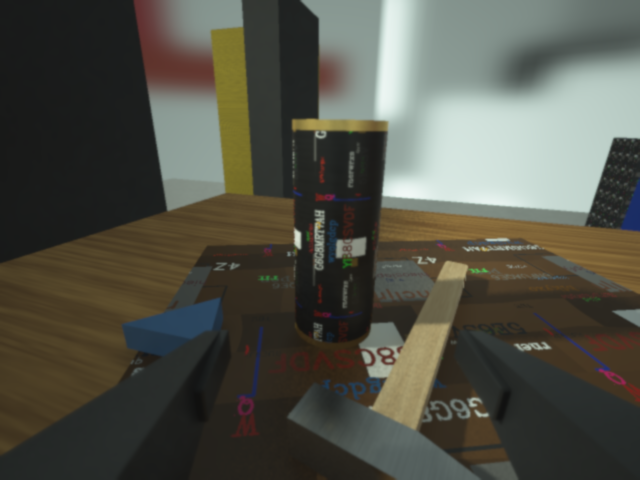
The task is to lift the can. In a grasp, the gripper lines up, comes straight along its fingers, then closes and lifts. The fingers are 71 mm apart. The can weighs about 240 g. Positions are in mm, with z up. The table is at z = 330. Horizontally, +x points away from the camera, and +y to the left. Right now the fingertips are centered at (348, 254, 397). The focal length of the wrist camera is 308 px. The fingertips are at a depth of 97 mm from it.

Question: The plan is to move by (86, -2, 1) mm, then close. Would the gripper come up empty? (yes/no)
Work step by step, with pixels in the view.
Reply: Open fingertips: (275, 242) and (398, 243)
Their height above the table: 68 mm
Way in: clear.
The fingers overlap it by 9 mm from their tips.
They meet a corner or a slope.
That's too steep for friction to hold.
Answer: yes

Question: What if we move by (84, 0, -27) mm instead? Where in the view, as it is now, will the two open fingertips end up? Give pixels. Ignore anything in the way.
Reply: (272, 287) and (390, 287)

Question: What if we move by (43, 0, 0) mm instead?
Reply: (257, 278) and (415, 279)

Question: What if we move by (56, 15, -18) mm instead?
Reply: (234, 298) and (375, 299)

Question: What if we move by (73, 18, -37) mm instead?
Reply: (238, 310) and (361, 311)
